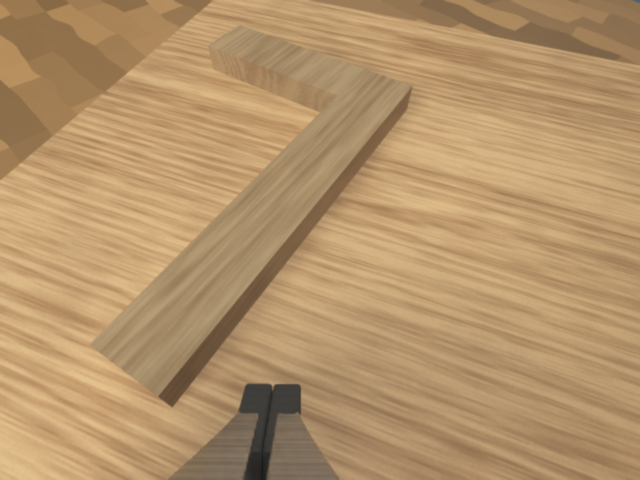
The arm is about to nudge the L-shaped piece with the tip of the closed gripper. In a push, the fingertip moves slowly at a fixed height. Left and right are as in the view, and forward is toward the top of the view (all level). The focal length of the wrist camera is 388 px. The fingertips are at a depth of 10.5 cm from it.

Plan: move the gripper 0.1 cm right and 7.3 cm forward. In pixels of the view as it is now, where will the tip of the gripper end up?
(288, 202)

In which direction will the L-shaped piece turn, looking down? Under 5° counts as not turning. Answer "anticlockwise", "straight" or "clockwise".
clockwise
